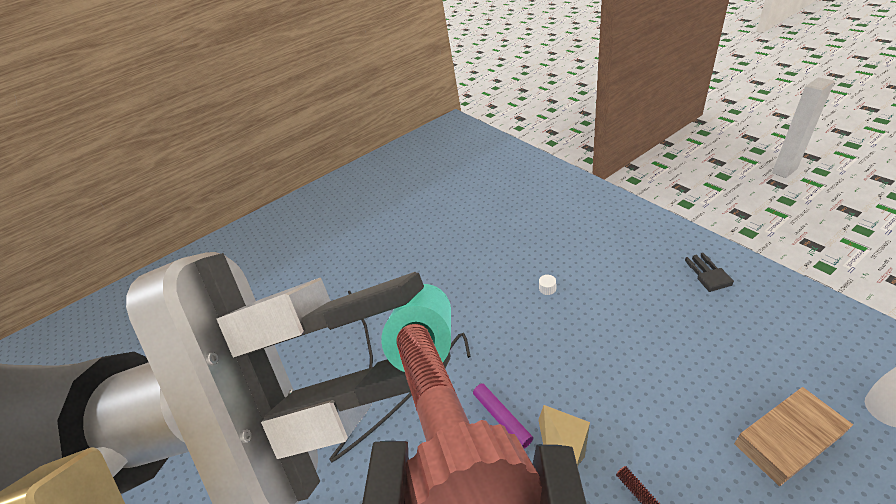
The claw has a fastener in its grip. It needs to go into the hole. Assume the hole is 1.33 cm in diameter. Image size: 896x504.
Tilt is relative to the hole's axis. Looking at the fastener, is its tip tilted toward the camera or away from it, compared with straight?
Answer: toward

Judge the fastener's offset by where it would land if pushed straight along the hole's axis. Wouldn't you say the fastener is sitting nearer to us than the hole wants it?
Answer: Yes

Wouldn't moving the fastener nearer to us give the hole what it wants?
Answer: No

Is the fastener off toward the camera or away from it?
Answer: toward

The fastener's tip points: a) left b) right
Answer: a

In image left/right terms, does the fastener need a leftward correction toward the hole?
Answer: No

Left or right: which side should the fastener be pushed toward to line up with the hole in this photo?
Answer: right
